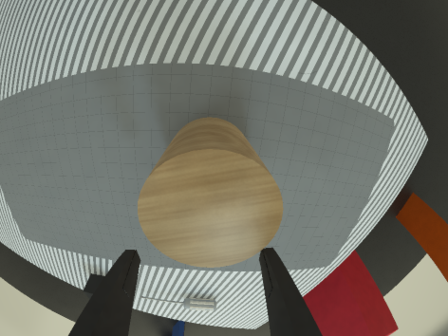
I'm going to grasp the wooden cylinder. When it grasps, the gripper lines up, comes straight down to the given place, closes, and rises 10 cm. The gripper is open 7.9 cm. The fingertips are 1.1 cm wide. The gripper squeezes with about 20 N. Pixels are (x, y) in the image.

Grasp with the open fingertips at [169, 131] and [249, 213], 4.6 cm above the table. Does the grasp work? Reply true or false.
true
